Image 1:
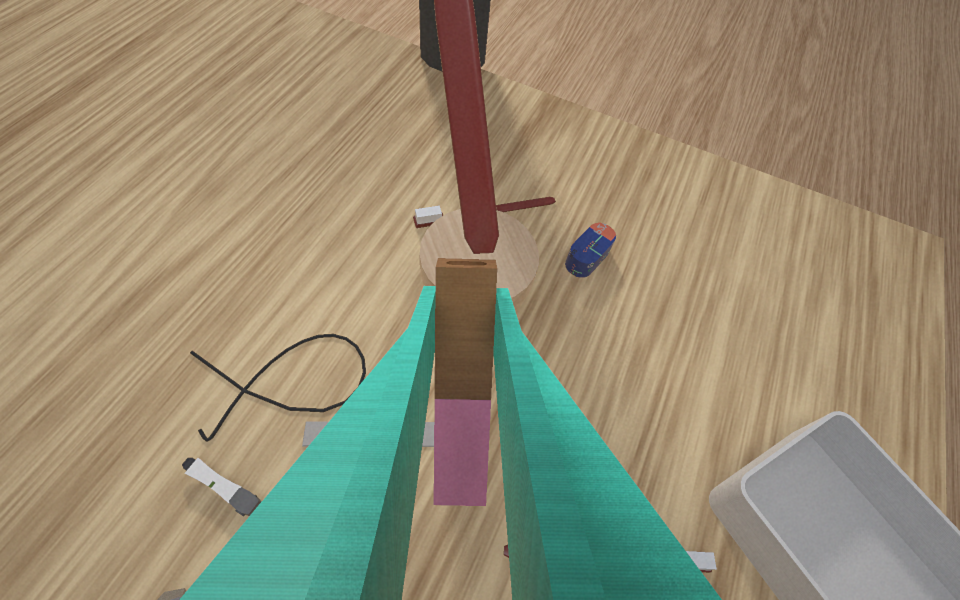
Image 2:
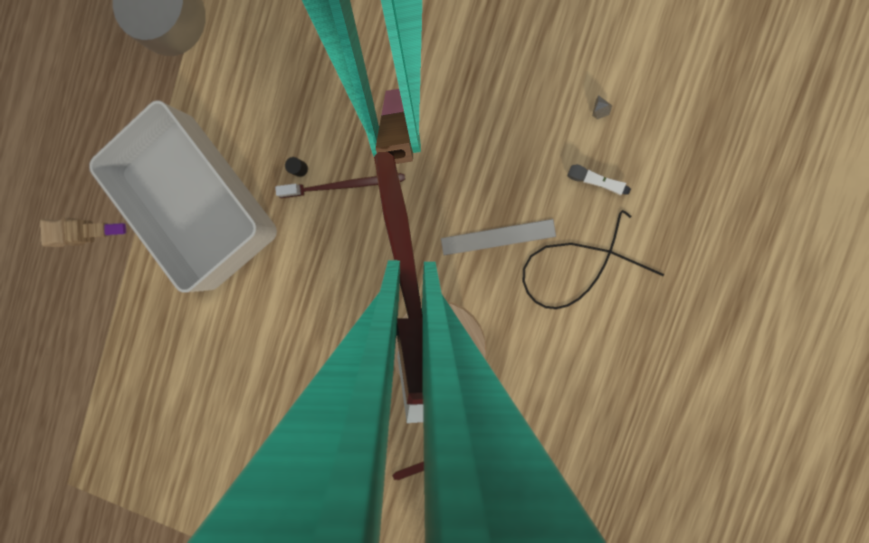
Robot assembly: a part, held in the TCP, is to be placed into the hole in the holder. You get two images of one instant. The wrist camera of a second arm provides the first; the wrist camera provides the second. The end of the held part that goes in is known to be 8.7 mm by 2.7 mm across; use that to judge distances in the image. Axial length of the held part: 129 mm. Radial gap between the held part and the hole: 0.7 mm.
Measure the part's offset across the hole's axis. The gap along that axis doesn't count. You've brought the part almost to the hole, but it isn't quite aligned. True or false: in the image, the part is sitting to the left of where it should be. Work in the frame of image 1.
False
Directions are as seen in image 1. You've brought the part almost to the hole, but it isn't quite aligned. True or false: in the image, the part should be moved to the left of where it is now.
True
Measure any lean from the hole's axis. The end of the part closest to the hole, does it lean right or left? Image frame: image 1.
It leans right.
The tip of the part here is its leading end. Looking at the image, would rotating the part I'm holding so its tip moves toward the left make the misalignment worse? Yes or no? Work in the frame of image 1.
No
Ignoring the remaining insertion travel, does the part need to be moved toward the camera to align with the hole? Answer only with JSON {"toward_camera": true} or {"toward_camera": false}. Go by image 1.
{"toward_camera": false}
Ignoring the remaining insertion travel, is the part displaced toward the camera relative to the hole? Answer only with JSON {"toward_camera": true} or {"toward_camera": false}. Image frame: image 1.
{"toward_camera": true}
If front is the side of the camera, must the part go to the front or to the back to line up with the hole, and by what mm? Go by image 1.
To the back, 2.9 mm.
